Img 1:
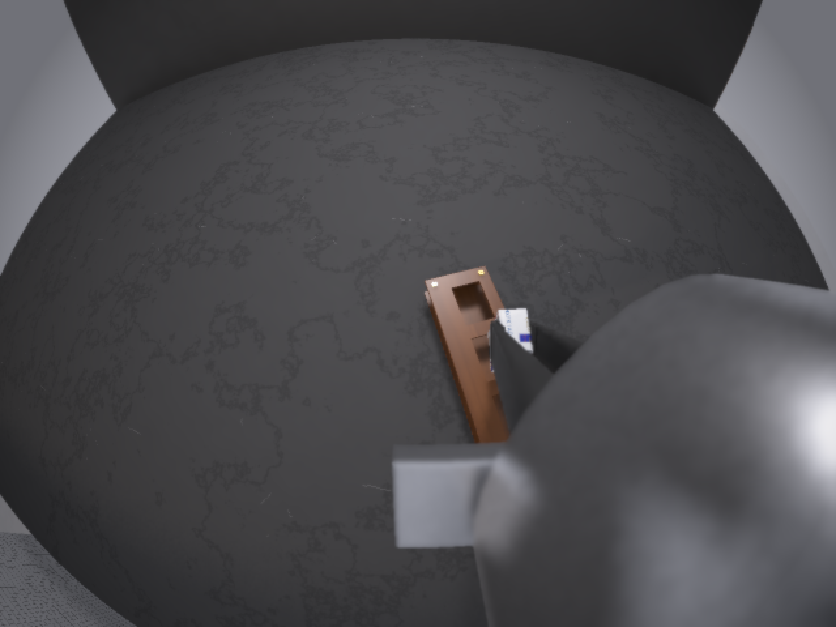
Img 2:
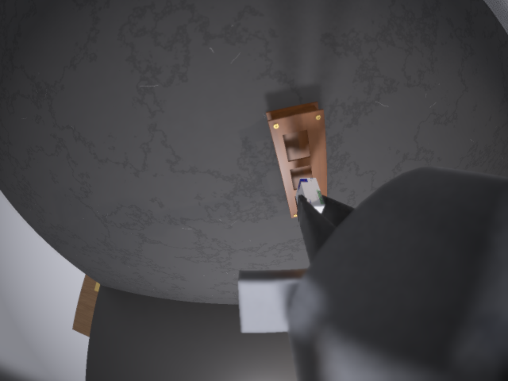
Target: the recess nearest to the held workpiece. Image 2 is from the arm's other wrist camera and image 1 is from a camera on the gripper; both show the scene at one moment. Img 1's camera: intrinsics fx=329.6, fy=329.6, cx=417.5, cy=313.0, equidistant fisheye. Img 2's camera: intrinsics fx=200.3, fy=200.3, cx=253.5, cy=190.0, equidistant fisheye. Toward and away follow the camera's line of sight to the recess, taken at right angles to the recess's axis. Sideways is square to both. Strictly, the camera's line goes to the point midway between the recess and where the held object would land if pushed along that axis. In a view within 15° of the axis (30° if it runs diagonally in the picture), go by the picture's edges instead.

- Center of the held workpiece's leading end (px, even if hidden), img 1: (501, 352)
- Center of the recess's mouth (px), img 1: (494, 355)
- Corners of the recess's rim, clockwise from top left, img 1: (470, 338), (500, 329), (517, 371), (486, 381)
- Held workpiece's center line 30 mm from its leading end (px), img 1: (514, 332)
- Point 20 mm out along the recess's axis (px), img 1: (501, 343)
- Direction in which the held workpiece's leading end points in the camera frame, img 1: [0.01, 0.45, 0.89]
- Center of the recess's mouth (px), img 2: (302, 178)
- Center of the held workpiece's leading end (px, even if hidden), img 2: (305, 186)
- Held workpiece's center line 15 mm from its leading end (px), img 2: (308, 198)
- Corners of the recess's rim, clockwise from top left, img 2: (289, 169), (311, 165), (313, 186), (293, 190)
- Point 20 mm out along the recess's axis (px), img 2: (306, 193)
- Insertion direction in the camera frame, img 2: [-0.03, -0.72, 0.69]
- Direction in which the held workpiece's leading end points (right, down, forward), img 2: [-0.03, -0.72, 0.69]
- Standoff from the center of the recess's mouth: 1.52 cm
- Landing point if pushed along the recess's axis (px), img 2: (301, 175)
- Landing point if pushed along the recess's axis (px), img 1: (496, 361)
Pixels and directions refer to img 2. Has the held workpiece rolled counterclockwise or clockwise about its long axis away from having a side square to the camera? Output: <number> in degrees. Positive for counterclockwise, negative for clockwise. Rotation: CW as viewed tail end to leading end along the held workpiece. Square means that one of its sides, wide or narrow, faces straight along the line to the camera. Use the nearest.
-23
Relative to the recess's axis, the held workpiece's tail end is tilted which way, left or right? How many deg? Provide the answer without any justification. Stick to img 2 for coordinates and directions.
0 degrees
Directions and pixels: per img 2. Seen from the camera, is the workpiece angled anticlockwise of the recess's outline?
No
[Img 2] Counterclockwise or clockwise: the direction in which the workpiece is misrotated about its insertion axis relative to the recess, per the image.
clockwise
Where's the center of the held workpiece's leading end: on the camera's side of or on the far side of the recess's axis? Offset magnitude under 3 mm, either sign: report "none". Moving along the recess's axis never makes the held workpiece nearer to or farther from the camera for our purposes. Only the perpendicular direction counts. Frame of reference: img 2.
Camera's side
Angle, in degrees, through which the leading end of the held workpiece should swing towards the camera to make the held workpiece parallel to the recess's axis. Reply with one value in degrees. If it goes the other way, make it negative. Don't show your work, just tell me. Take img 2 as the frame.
0
